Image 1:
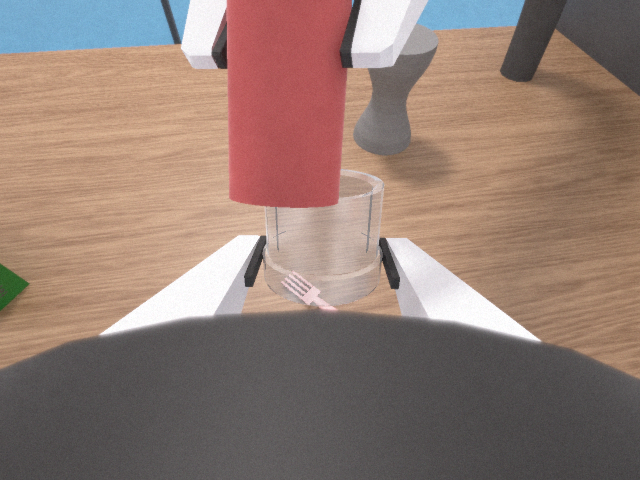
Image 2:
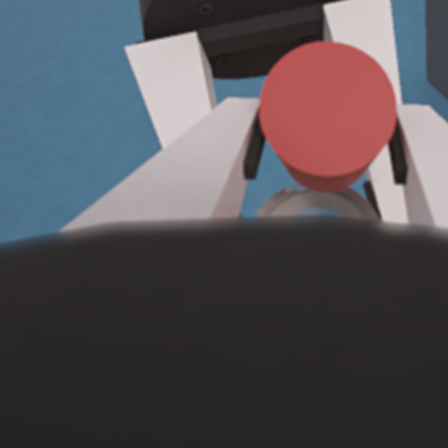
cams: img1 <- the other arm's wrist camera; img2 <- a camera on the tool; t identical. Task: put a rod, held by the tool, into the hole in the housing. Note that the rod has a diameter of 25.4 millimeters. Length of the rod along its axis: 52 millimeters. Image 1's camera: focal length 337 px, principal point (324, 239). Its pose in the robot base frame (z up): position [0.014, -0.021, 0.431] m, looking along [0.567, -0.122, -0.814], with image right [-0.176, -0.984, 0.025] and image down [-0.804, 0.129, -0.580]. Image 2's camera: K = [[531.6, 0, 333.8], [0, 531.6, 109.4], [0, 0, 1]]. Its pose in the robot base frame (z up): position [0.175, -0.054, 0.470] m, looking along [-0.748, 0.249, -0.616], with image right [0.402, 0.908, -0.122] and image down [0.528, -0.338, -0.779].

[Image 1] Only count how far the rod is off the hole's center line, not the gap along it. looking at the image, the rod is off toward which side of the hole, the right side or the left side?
the left side
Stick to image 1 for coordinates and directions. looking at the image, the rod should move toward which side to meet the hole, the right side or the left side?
the right side
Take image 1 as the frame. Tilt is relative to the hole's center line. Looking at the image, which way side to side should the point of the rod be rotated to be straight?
Right
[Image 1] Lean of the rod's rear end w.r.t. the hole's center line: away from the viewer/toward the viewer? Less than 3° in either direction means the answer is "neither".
away
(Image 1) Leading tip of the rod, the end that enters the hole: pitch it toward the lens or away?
Away
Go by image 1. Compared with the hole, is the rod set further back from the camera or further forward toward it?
Further forward
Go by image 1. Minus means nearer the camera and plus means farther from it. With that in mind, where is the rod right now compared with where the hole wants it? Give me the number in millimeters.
-25 mm
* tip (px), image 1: (284, 198)
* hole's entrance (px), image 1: (323, 181)
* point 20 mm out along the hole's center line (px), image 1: (324, 112)
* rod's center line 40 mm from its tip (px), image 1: (290, 6)
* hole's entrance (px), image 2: (316, 246)
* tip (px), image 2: (326, 147)
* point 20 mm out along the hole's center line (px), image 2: (315, 233)
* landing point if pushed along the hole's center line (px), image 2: (326, 149)
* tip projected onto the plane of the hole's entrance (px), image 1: (285, 208)
